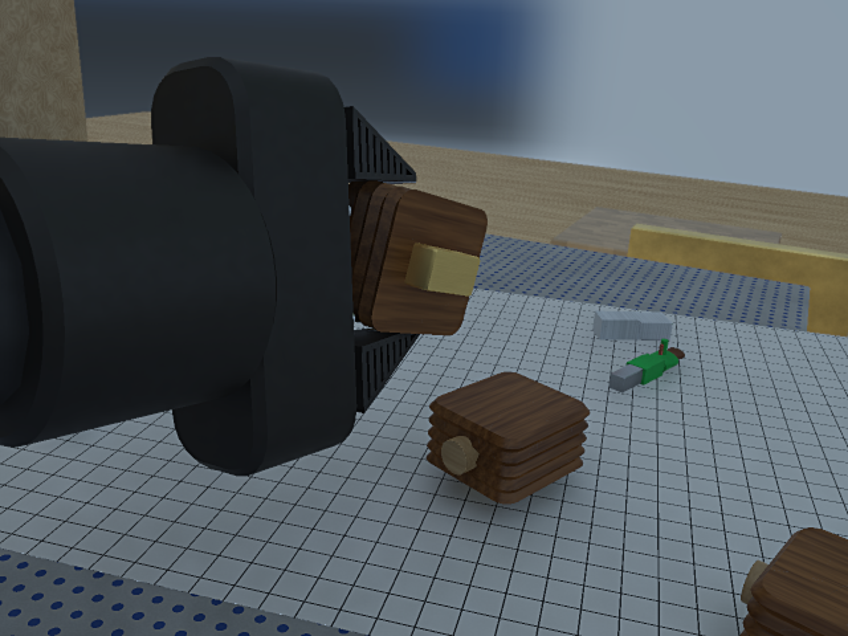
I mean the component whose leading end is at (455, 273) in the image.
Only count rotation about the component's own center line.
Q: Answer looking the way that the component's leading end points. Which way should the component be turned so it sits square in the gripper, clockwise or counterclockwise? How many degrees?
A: Clockwise, 11°
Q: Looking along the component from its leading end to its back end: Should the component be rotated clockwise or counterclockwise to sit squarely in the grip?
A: Counterclockwise
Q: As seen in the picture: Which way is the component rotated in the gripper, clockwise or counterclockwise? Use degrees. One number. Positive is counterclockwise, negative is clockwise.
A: -11
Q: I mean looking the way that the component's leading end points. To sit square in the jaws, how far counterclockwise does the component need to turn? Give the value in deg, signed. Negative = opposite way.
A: -11
